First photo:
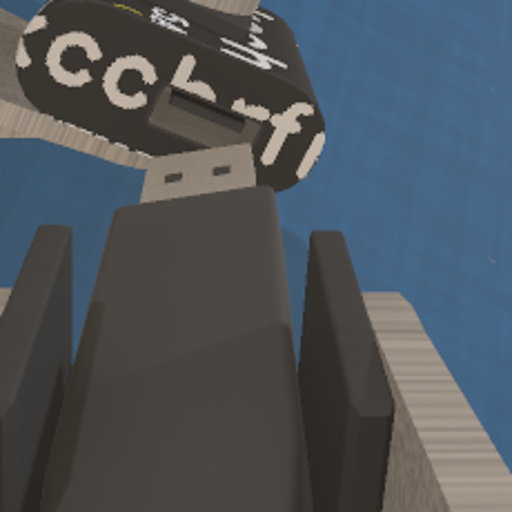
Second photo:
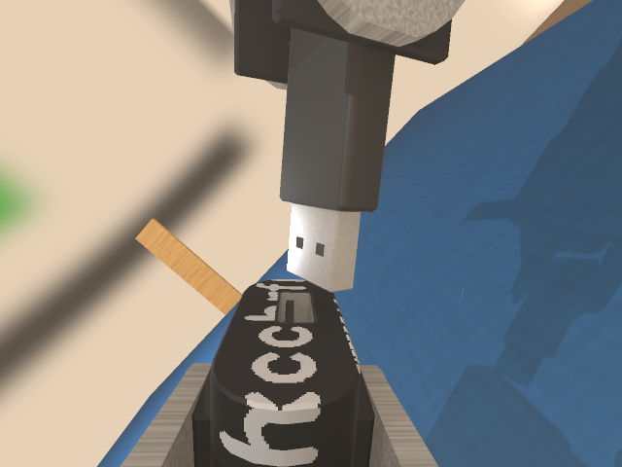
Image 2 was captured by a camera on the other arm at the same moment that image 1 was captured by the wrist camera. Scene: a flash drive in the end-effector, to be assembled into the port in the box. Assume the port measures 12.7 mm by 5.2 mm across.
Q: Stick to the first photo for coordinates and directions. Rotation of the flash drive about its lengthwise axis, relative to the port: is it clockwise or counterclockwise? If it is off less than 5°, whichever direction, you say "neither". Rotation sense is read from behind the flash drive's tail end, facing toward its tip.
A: counterclockwise

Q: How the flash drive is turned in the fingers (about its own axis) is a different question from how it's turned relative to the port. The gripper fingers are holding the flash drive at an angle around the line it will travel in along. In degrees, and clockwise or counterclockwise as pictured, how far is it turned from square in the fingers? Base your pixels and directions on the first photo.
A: 11.9 degrees, counterclockwise

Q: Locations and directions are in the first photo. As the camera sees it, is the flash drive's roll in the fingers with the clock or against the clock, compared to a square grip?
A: against the clock

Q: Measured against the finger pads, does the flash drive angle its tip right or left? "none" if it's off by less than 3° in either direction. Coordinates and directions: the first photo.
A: none

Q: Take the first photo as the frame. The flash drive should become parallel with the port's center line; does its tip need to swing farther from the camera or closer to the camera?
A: farther

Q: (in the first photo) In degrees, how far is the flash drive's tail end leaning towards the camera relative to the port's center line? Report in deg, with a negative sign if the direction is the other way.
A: -2.1

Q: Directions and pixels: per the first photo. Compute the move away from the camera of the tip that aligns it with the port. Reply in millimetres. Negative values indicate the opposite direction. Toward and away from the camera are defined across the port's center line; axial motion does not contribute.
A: -4

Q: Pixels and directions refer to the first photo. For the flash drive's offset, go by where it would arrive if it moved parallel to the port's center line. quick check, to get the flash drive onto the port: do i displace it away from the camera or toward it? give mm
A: toward the camera, 4 mm
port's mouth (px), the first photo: (204, 123)
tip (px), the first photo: (202, 166)
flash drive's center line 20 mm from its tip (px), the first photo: (195, 275)
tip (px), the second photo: (317, 279)
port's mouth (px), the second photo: (295, 305)
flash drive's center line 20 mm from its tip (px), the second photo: (329, 153)
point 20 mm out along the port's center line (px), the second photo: (300, 178)
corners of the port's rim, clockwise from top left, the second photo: (280, 292), (309, 293), (314, 323), (277, 322)
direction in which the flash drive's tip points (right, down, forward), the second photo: [-0.08, 0.98, 0.15]
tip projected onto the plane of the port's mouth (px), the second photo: (316, 303)
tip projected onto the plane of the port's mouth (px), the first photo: (202, 151)

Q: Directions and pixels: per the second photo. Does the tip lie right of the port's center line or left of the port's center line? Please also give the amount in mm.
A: 3 mm right

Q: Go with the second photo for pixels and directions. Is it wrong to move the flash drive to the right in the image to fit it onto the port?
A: Yes
